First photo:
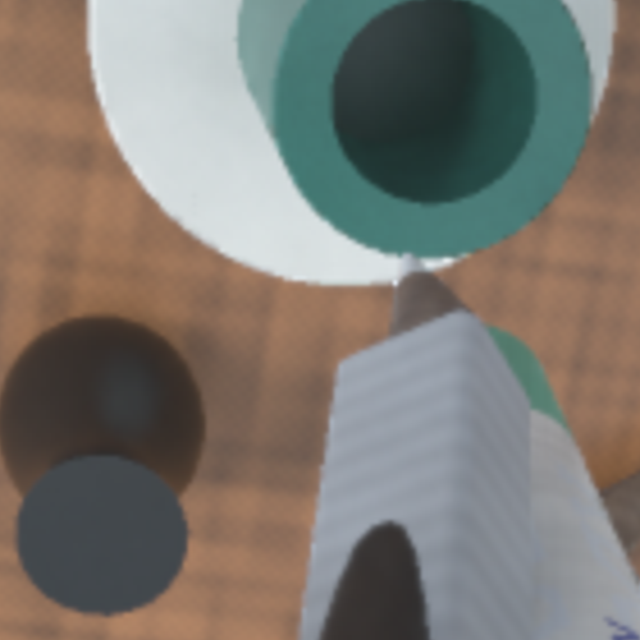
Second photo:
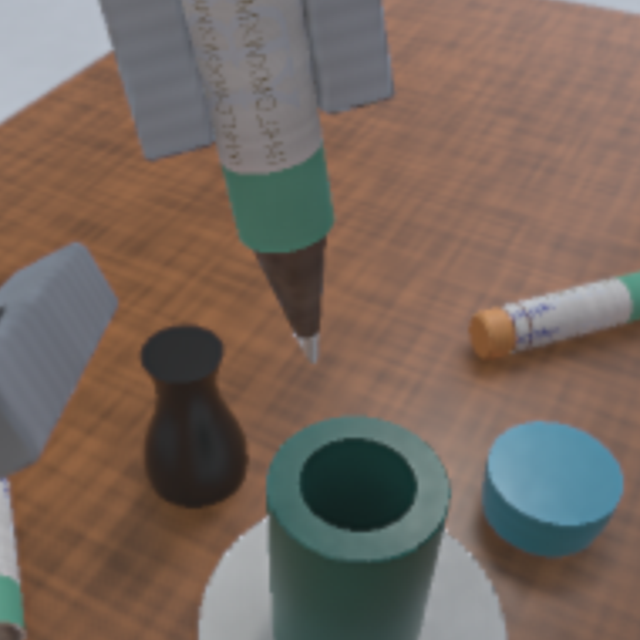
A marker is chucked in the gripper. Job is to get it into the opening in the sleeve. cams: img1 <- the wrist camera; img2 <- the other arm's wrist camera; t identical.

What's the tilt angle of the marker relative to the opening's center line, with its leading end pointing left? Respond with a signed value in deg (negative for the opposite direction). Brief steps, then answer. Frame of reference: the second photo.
Leading end at [313, 360]
50 mm back along its center line: [254, 67]
If it were straight, that would be at [319, 74]
The difference has a component of 66.8 px left
At about 7.83 px/mm, that's 66.8 / 7.83 = 8.5 mm
Its back end leans asin(8.5 / 50) = 10° that way, so its leading end points right
So: -10
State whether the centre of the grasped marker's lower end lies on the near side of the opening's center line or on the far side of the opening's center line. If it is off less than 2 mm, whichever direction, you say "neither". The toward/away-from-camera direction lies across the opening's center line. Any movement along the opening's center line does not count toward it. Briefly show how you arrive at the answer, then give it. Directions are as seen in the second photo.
The second photo: leading end at [313, 360], opening at [357, 482]
The first photo: leading end at [408, 261], opening at [435, 100]
Let g be the gap along the axis, d the offset away from the second photo's camera, and s the offset to the right in the second photo
s ≈ -8.9 mm
In the second photo it looks 19.7 mm out along the axis: 0.61 g + 0.79 d + 0.04 s = 19.7
In the first photo it looks 12.1 mm across the axis (down is positive): 0.85 d - 0.53 s = 12.1
Solving: g = 21.6 mm, d = 8.7 mm
So: far side
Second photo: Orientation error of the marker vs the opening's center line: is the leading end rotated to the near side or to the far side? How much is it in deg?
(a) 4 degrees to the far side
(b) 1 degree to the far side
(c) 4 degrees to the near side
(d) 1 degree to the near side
c
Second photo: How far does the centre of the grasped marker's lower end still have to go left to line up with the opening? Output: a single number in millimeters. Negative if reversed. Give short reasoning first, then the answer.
Leading end at [313, 360], opening at [357, 482]
Gap along the axis ≈ 21.6 mm
Pushed straight in, it lands at [311, 443]
Its miss has a component of 48.7 px left
Scale that way ≈ 5.45 px/mm
Offset = 48.7 / 5.45 = 8.9 mm
So: -8.9
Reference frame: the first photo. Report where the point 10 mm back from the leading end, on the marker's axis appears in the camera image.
[424, 310]
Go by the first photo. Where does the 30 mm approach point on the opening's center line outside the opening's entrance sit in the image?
[497, 159]
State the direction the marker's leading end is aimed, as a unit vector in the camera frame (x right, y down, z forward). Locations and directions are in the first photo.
[-0.19, -0.32, 0.93]
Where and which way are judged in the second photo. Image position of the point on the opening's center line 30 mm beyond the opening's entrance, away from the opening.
[368, 363]
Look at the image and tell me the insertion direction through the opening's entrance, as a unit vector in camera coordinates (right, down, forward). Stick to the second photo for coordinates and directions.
[0.02, 0.68, 0.73]
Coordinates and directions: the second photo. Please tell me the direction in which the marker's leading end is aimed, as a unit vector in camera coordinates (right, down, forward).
[0.19, 0.72, 0.66]
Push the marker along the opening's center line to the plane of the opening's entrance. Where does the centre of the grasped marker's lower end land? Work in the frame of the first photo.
[373, 207]
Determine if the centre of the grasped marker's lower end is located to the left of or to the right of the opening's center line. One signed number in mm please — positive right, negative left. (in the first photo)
-6.4
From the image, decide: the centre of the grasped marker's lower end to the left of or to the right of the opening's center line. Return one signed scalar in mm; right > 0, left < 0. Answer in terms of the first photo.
-6.4
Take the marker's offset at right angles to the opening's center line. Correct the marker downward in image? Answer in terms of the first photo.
No
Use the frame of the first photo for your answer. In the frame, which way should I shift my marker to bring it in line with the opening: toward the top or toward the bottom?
top
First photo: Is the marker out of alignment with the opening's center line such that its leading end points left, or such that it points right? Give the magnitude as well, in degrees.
right, 1 degree
